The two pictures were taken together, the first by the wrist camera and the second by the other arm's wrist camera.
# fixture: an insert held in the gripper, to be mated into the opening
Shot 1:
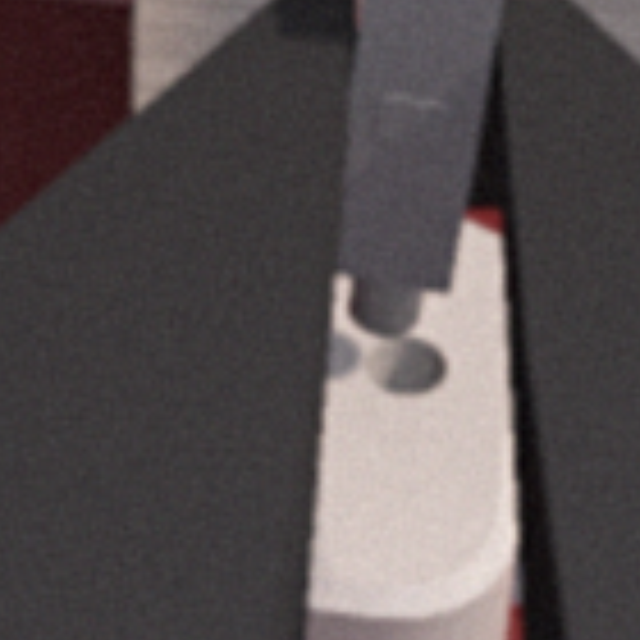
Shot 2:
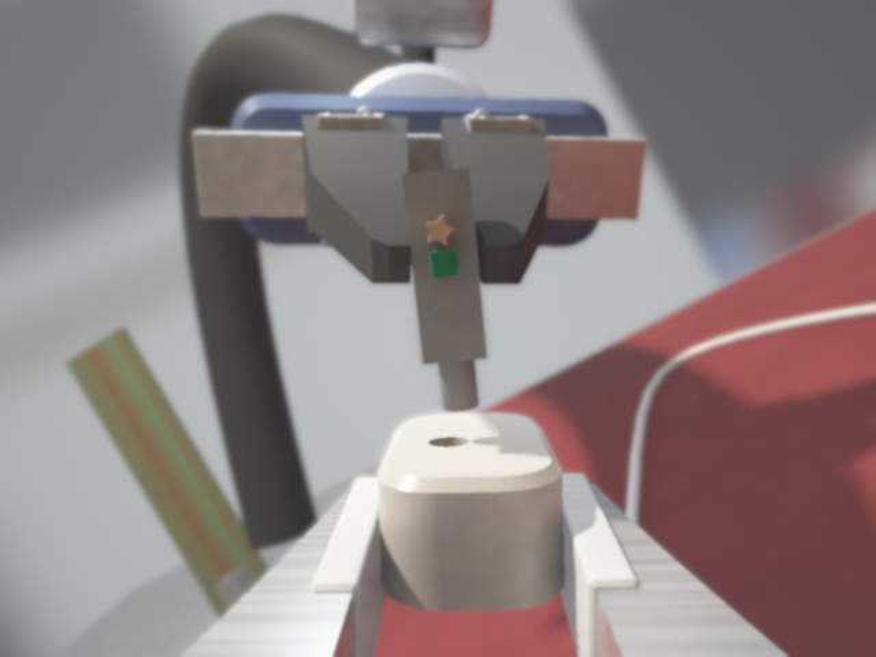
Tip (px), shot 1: (383, 314)
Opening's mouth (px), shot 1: (406, 365)
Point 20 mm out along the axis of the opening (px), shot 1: (421, 154)
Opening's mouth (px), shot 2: (448, 441)
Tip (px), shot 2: (461, 406)
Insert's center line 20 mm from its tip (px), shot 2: (446, 270)
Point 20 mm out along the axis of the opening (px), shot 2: (444, 305)
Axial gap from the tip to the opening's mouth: 5.1 mm
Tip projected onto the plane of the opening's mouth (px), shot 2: (462, 441)
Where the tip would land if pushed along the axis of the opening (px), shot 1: (379, 365)
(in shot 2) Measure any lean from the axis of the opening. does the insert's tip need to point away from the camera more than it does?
no
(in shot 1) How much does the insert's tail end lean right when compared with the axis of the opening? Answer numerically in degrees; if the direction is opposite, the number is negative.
4
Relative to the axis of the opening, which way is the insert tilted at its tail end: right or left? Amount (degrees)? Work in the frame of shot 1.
4° right
